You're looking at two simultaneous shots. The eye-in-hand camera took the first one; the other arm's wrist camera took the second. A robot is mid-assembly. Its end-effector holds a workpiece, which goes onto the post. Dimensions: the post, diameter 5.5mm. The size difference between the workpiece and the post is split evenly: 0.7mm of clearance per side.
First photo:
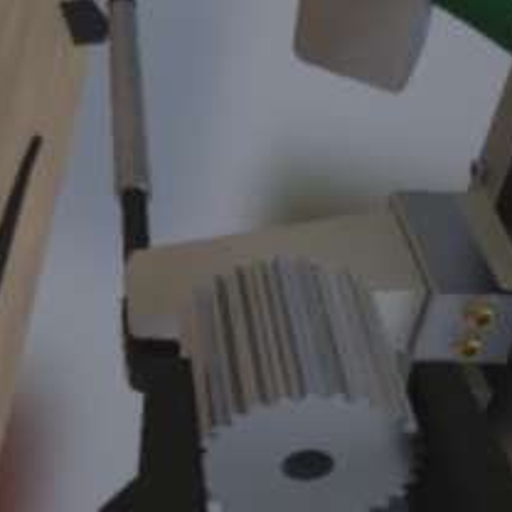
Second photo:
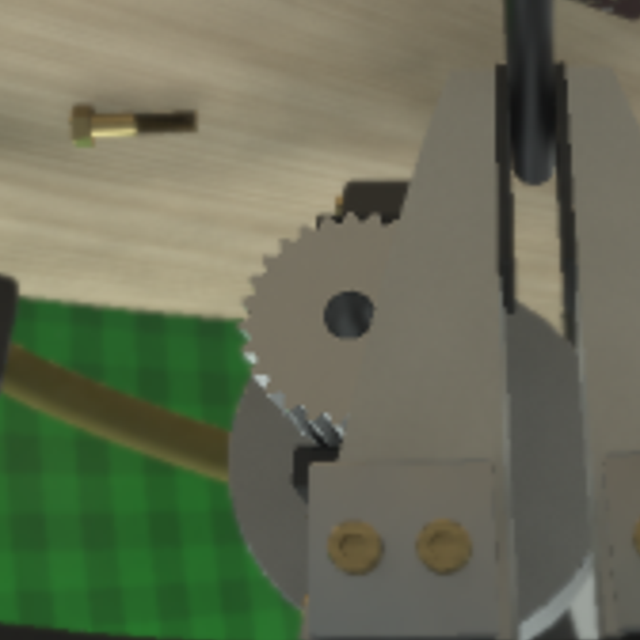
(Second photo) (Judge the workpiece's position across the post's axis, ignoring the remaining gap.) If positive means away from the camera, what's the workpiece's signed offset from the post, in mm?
-11.8 mm

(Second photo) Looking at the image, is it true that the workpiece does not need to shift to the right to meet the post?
No

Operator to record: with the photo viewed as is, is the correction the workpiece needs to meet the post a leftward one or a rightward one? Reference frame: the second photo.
Rightward
